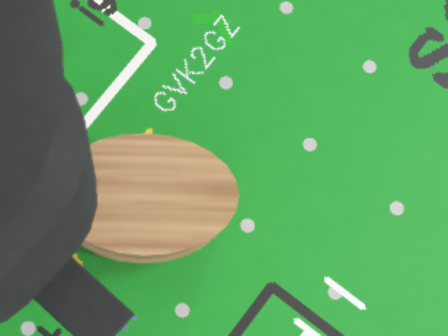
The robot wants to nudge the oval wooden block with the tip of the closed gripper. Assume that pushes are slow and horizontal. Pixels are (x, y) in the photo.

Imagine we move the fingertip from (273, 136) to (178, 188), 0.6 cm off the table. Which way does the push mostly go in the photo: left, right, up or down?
left

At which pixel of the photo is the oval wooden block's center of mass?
(143, 201)

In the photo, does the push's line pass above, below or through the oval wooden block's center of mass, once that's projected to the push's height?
Through it

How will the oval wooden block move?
It slides along with almost no turn.
